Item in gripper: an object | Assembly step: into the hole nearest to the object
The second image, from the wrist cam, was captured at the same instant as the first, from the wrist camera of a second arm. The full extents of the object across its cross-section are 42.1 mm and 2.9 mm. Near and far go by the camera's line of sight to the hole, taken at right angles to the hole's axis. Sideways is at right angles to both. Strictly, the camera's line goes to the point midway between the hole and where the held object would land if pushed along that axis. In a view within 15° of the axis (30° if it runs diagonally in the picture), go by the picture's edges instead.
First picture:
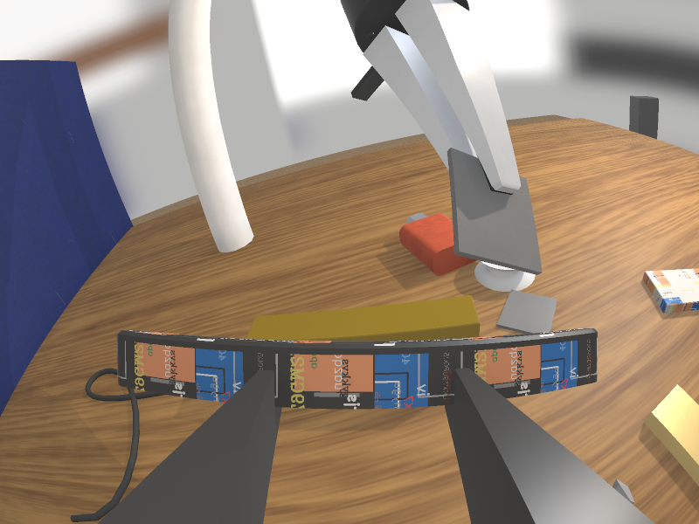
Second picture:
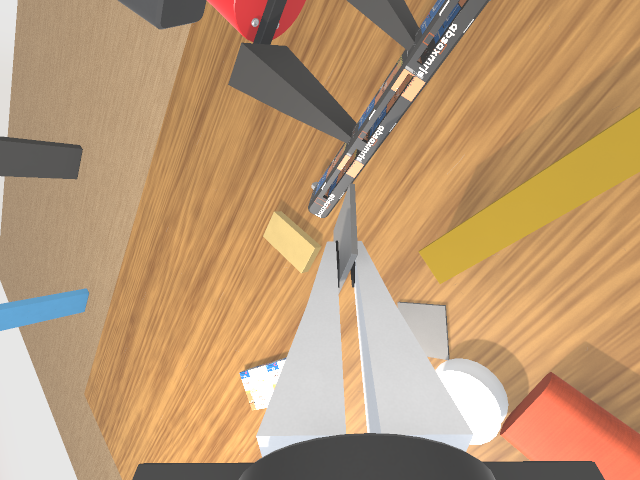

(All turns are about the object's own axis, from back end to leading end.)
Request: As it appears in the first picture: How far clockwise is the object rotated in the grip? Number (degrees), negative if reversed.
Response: -12.2
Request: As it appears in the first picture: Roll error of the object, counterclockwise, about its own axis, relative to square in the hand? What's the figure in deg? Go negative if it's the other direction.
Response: +12.2
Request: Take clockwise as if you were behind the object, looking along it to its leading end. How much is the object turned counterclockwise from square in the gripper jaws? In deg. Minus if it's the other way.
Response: -12.2
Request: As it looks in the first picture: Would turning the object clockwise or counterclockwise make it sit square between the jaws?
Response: Clockwise
